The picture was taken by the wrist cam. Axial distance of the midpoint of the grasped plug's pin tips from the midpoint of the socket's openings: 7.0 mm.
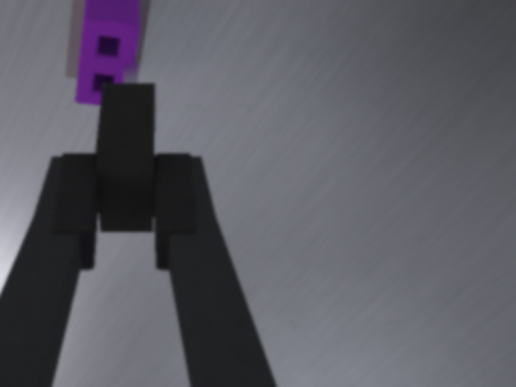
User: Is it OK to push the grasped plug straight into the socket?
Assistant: Not yet. Roll the grasped plug 9° clockwise, as seen from its back end. Move the grasped plug 0.0072 m left and 0.0025 m towards the camera. Then slide it straight in.
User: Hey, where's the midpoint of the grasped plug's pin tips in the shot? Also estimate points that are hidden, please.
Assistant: (131, 88)
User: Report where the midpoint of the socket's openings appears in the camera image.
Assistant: (106, 66)
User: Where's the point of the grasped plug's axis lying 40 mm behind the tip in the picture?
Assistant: (126, 179)
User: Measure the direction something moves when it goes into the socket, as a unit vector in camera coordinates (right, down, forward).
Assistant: [-0.02, -0.65, 0.76]
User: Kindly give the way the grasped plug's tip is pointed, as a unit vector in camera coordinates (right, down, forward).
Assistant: [0.01, -0.64, 0.77]
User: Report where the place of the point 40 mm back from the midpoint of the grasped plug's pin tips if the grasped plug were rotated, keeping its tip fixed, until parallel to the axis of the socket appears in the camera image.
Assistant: (132, 180)
